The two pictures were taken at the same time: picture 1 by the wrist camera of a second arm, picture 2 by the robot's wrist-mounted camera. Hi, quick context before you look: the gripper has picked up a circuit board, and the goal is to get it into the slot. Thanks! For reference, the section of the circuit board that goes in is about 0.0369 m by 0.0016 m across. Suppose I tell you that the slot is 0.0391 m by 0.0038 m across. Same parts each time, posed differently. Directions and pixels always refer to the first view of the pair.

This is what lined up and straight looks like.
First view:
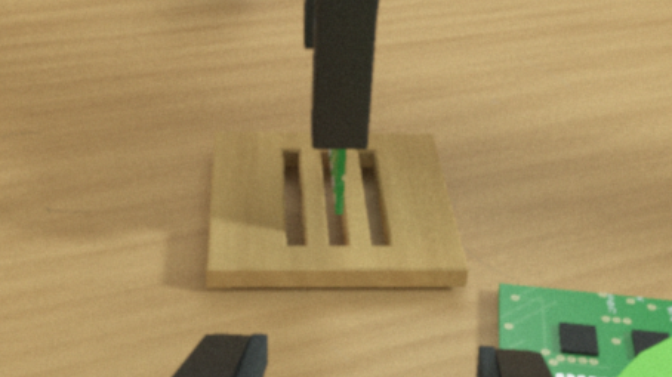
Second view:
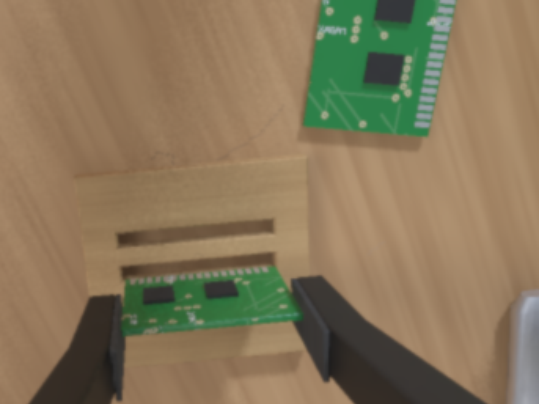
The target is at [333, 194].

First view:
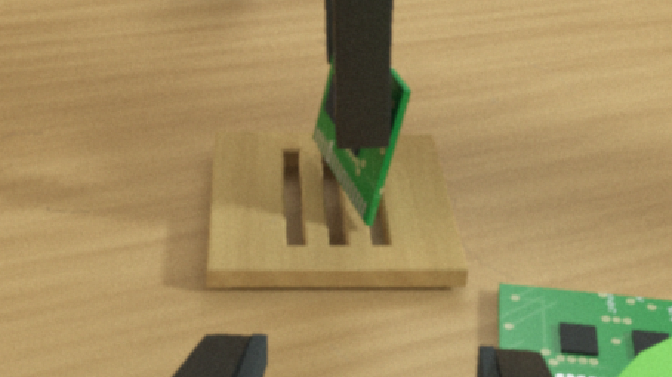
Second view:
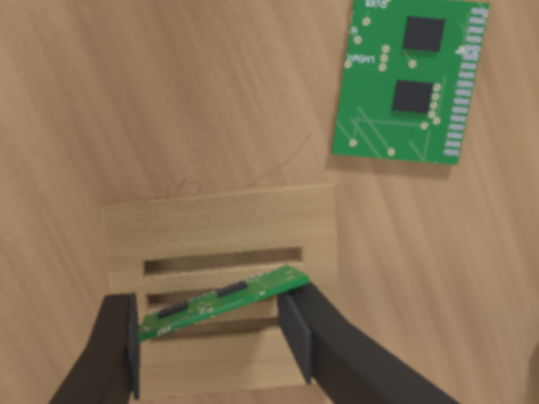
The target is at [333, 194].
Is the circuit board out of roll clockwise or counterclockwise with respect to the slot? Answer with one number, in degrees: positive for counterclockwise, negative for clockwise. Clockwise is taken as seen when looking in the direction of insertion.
+15

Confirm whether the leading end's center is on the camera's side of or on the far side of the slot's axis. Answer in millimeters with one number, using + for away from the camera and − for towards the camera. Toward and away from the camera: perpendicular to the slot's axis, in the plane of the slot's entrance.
+2.5

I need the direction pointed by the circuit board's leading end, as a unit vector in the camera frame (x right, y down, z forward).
[-0.25, 0.80, 0.55]

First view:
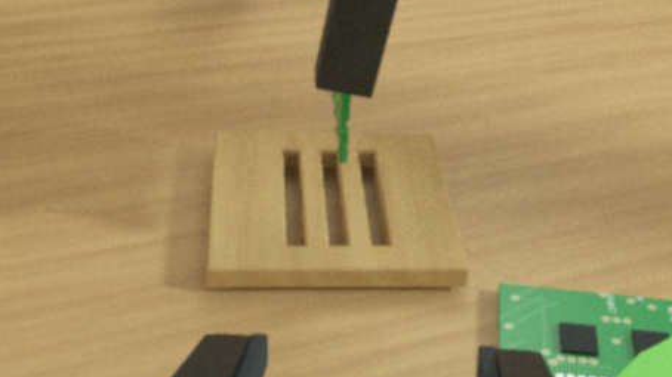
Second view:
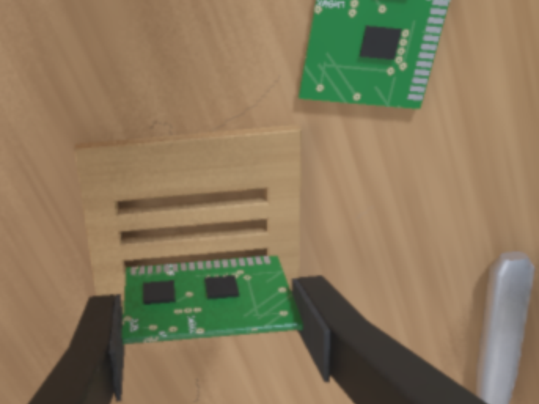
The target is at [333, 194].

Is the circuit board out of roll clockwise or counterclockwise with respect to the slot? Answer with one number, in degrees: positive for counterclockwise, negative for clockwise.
0

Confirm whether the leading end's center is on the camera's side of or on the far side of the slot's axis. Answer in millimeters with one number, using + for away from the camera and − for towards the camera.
-0.7

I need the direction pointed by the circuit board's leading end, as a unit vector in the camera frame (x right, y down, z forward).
[-0.06, 0.80, 0.60]

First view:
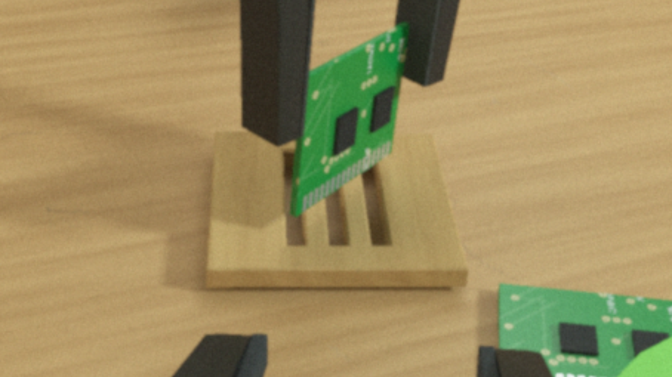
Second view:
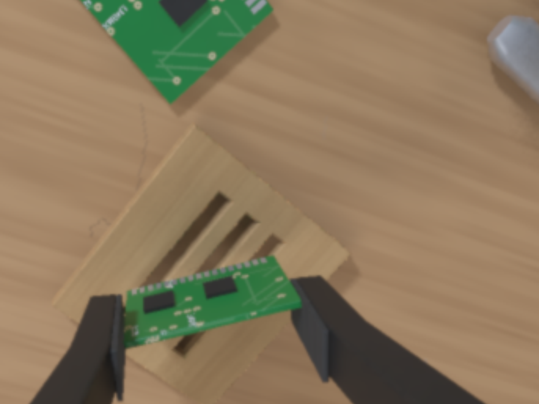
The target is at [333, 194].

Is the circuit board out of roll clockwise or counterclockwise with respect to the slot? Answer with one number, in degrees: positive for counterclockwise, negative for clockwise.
-38

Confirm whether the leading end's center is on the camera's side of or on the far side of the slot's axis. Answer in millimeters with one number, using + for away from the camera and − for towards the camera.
-1.1

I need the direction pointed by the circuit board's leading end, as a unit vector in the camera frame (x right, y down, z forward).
[-0.12, 0.79, 0.60]

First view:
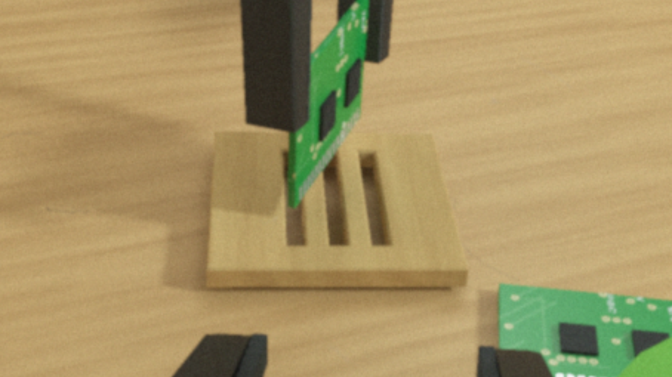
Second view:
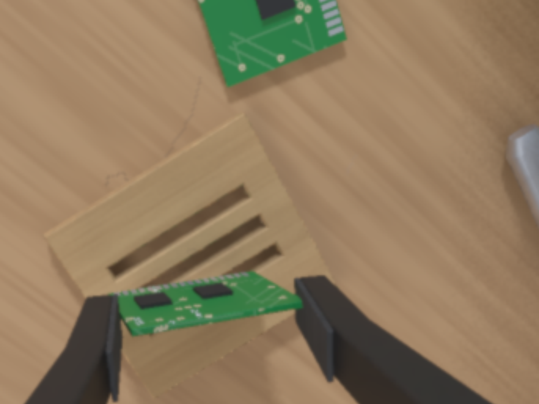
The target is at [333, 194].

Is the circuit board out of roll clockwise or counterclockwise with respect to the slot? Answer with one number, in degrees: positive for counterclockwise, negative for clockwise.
-26

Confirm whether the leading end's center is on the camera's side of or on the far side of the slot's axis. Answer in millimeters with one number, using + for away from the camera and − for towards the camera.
+5.8

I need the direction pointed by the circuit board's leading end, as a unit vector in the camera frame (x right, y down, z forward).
[-0.07, 0.71, 0.70]
